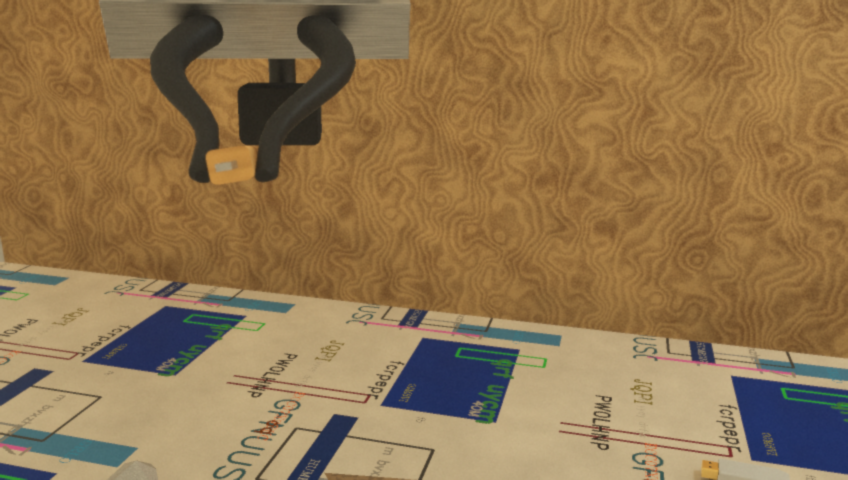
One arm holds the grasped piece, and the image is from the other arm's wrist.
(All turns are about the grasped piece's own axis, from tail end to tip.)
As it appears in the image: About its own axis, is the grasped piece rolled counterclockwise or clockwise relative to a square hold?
Counterclockwise
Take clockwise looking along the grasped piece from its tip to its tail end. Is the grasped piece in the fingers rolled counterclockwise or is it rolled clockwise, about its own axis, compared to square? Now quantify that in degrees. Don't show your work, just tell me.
Counterclockwise, 8.4°
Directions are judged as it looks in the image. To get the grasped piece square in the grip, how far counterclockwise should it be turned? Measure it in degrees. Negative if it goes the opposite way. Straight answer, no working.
-8.4
